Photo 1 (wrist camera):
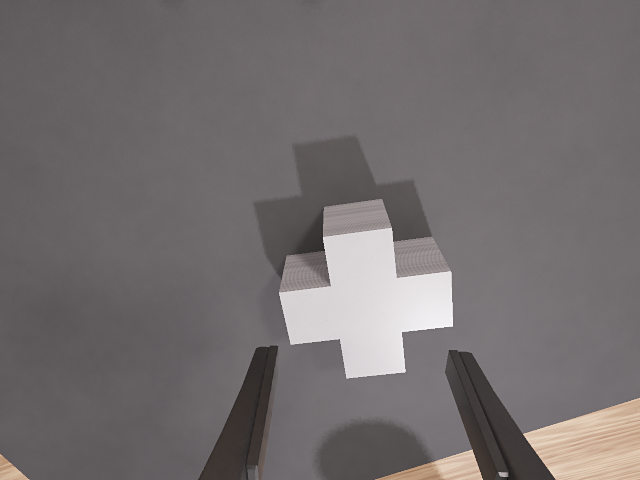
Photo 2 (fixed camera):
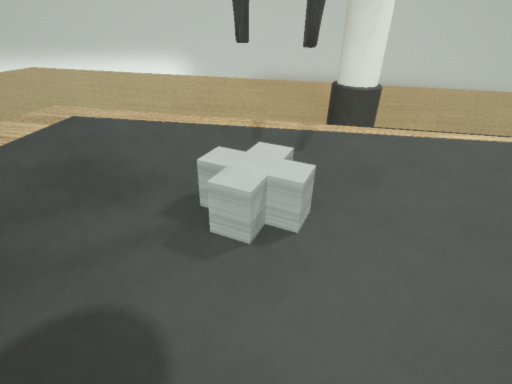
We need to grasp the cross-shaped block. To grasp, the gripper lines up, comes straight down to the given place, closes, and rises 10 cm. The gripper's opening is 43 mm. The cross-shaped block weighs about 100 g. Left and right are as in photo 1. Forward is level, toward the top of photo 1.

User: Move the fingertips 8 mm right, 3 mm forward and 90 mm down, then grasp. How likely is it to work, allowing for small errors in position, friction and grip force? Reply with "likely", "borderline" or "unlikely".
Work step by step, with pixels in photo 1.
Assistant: Open fingertips: (318, 218) and (415, 220)
Their height above the table: 12 mm
Way in: clear.
The fingers overlap it by 23 mm from their tips.
Width at the pads: 27 mm
Once gripped, the pads press on it head-on.
Weight: about 100 g
Center of mass: (364, 288), 34 mm horizontally from the middle of where it's gripped
The pads can hold that.
Answer: likely
